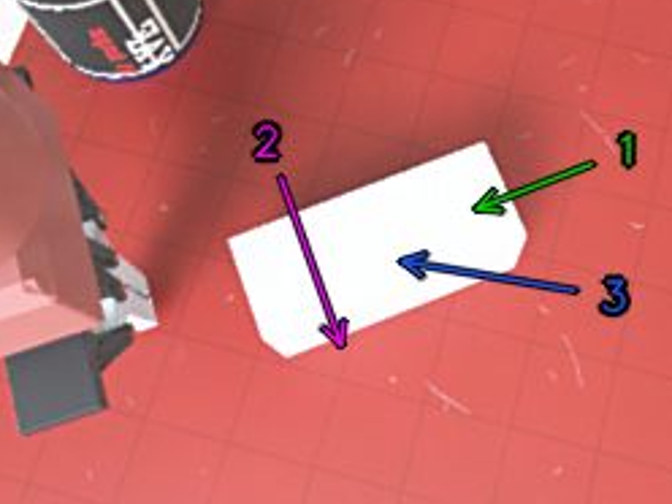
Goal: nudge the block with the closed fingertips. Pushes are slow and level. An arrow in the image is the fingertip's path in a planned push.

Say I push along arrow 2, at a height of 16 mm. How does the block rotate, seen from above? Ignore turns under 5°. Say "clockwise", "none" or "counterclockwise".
counterclockwise
